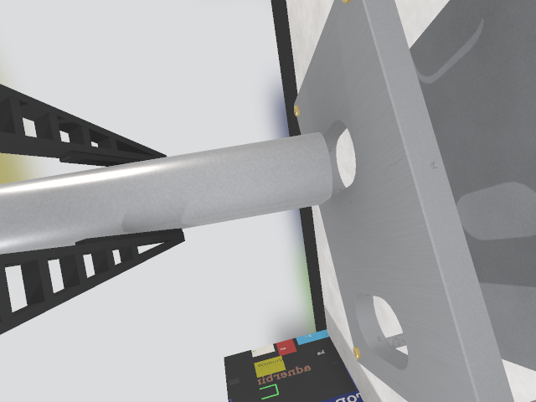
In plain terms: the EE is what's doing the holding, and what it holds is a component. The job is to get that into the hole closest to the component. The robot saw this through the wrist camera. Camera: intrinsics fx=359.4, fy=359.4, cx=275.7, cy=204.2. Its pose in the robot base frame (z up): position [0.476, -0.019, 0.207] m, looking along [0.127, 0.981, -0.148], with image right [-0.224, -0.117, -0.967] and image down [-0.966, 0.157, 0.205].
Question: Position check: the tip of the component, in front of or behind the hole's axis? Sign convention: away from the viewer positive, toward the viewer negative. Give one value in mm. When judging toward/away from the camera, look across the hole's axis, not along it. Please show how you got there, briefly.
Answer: Tip at (319, 171), hole at (334, 160)
Gap along the axis ≈ 6.5 mm
Pushed straight in, it lands at (336, 167)
Its miss has a component of 0.4 px toward the viewer
Scale that way ≈ 0.91 px/mm
Offset = 0.4 / 0.91 = 0.4 mm
Answer: -0.4
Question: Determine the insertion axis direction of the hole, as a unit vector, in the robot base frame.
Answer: [0.00, 0.00, -1.00]
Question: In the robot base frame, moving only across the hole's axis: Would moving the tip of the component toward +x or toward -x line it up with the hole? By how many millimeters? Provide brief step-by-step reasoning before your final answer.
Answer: Move toward the bottom of the picture ≈ -2.7 mm, along [-0.98, 0.21, 0.00]
Move away from the viewer ≈ 0.5 mm, along [0.21, 0.98, 0.00]
x: -2.7 × -0.98 + 0.5 × 0.21 = 2.8 mm
Answer: 2.8 mm +x
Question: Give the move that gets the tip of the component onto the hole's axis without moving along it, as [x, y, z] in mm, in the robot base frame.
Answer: [2.7, -0.1, 0.0]
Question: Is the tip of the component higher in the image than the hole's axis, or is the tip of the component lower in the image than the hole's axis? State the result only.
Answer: lower
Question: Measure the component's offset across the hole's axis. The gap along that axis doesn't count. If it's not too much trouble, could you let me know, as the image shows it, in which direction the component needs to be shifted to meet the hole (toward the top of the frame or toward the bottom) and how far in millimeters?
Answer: Toward the top of the frame, 2.7 mm
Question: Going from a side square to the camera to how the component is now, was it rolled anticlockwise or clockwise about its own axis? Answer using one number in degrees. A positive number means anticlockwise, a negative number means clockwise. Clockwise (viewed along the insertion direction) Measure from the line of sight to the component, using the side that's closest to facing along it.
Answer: 10
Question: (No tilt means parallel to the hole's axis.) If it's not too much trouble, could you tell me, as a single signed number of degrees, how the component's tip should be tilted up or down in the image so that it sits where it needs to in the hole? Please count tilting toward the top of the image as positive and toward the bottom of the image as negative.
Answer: +2°
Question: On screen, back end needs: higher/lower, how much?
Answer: Lower, 2°
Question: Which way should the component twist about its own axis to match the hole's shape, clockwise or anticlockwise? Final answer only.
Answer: anticlockwise
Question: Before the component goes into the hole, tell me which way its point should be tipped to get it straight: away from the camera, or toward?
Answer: Away
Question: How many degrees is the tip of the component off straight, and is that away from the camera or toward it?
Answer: 5°, toward the camera
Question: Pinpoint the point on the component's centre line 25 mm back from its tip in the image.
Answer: (250, 183)
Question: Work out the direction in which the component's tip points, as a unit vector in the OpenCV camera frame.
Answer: [0.98, -0.17, 0.06]
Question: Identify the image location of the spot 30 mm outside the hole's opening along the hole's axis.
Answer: (253, 176)
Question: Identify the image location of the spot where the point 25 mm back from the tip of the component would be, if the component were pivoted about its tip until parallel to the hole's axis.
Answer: (251, 185)
